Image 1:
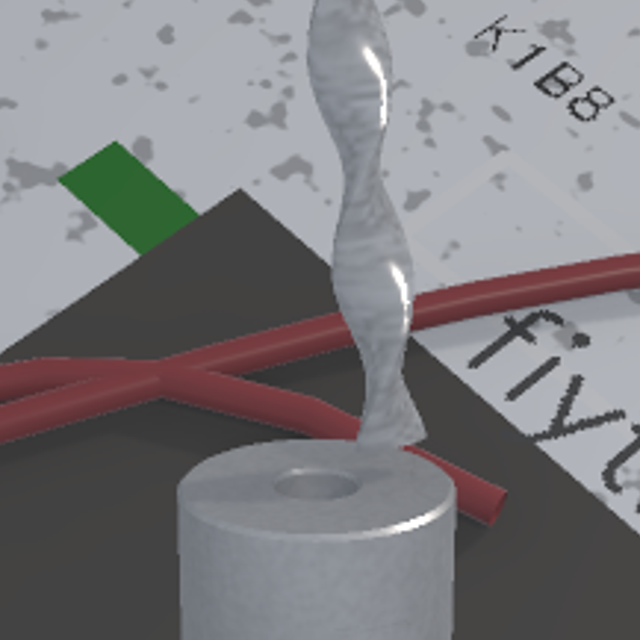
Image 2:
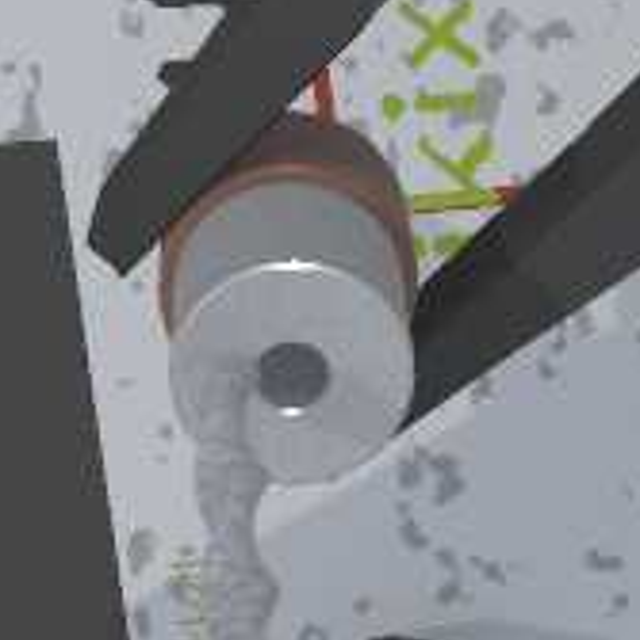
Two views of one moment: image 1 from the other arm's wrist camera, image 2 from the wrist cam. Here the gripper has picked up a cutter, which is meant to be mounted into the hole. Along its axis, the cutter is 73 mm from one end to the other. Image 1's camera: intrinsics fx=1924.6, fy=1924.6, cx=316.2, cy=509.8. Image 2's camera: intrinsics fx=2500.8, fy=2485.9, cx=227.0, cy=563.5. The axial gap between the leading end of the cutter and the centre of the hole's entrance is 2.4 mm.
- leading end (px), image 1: [391, 443]
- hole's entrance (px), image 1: [316, 483]
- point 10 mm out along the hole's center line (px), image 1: [316, 354]
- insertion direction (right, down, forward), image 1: [0.00, 0.93, 0.37]
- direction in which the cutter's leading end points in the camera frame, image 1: [0.12, 0.95, 0.30]
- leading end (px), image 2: [224, 367]
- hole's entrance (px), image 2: [291, 378]
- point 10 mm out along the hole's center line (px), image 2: [294, 429]
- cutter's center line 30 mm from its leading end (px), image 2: [239, 580]
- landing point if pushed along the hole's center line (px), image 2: [224, 356]
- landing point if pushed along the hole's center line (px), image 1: [390, 473]
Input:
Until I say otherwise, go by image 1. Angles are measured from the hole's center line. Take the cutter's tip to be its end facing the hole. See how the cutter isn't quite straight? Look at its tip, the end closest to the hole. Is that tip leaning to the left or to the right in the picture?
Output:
Right
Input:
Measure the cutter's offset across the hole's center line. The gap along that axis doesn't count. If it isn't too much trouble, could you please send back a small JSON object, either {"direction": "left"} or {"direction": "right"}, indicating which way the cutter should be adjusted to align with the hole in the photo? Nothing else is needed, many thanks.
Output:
{"direction": "left"}
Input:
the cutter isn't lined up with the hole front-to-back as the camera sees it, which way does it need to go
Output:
forward, toward the camera
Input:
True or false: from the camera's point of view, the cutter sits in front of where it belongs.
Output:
False
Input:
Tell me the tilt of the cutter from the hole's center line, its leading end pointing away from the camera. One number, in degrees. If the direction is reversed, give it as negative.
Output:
-4
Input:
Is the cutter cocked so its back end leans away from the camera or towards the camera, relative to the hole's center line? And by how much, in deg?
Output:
away, 4°
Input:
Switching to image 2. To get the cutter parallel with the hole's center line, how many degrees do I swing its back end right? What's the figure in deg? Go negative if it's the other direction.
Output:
-2
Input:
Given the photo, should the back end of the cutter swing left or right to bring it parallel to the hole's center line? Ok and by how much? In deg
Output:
left, 2°
